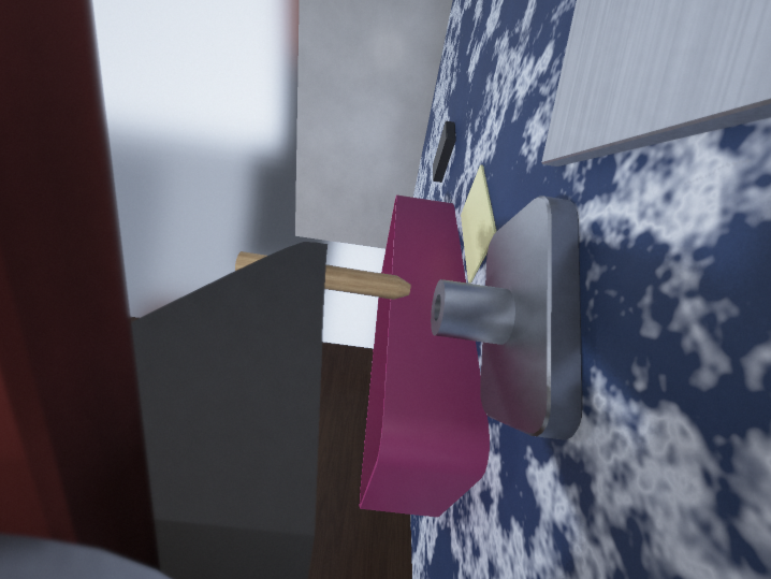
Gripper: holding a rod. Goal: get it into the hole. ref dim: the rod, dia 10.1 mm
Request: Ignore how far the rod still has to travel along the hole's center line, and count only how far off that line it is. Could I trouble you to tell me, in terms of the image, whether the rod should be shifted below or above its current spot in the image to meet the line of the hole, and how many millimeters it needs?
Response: Below, 5.4 mm

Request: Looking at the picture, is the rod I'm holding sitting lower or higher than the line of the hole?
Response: higher

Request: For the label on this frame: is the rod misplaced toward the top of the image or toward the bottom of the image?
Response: Top

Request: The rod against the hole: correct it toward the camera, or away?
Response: toward the camera

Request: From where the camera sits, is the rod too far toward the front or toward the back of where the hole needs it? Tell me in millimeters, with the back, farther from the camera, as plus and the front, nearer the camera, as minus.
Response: +12.0 mm

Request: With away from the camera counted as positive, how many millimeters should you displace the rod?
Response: -12.0 mm
